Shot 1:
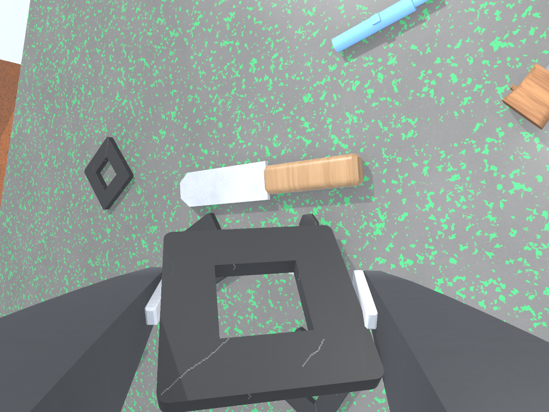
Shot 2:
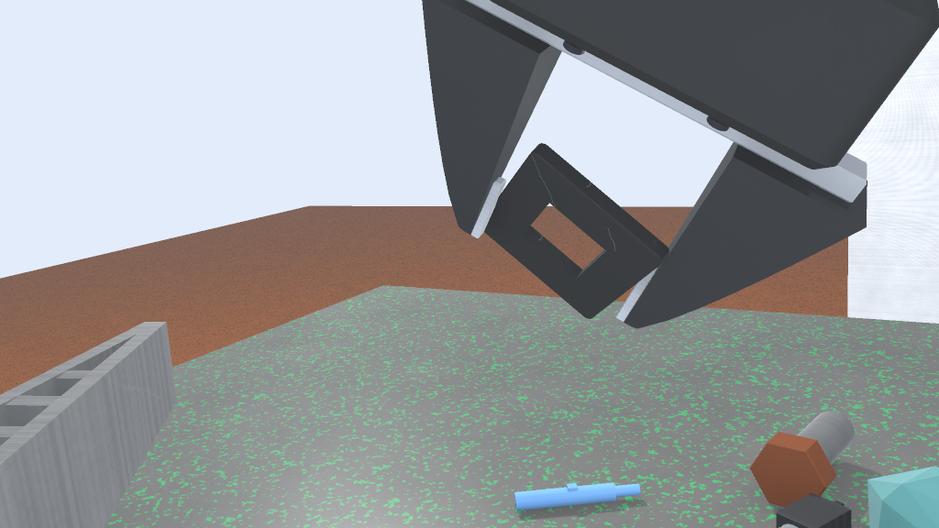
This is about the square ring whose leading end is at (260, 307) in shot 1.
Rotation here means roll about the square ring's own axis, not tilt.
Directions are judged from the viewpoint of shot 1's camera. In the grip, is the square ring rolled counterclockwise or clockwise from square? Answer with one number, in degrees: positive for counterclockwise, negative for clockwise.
11

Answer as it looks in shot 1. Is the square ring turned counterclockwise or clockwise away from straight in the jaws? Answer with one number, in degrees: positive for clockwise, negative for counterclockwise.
-11

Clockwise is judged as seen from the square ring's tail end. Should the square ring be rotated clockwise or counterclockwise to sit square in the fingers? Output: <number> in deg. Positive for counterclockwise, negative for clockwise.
-11

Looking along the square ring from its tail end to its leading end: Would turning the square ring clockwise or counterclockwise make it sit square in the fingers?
clockwise
